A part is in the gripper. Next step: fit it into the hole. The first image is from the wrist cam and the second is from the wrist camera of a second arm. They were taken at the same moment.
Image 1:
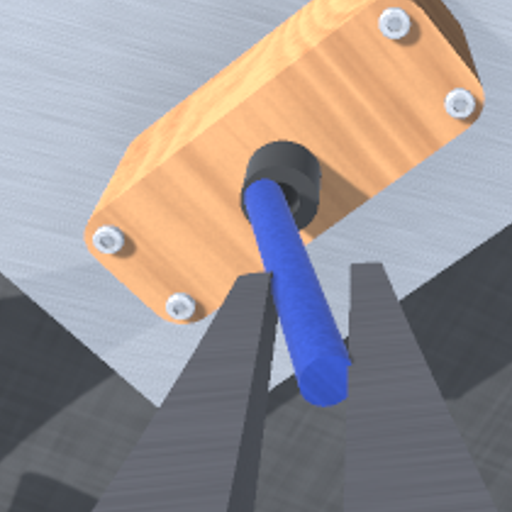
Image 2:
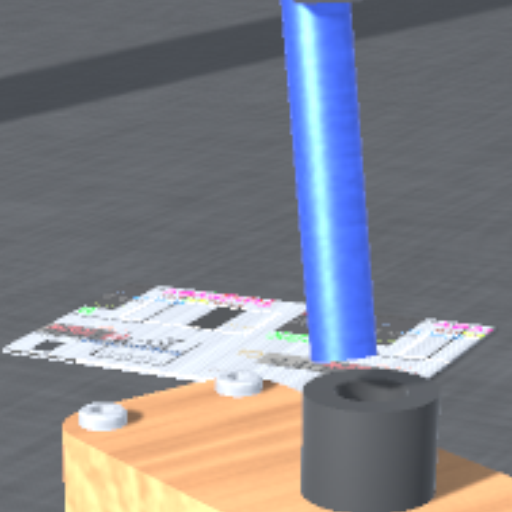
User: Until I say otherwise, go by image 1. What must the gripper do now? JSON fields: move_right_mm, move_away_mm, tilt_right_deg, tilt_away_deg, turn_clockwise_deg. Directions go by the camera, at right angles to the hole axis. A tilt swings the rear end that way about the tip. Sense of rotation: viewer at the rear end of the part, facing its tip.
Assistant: {"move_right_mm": 2.9, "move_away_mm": 2.5, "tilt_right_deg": -11, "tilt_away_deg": 9, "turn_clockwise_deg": 0}
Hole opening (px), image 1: [279, 201]
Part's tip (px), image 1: [263, 197]
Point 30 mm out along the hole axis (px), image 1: [265, 288]
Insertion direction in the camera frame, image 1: [-0.09, -0.40, 0.91]
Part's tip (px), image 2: [344, 357]
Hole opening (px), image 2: [371, 389]
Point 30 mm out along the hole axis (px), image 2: [382, 104]
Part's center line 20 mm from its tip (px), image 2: [328, 162]
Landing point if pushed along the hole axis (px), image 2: [342, 396]
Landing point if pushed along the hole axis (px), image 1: [266, 186]

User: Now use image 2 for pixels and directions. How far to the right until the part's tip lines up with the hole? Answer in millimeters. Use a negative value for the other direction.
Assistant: 3.0

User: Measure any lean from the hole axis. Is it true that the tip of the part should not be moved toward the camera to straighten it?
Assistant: Yes

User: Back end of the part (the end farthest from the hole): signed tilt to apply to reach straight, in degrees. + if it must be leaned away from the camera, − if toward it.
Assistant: -12°
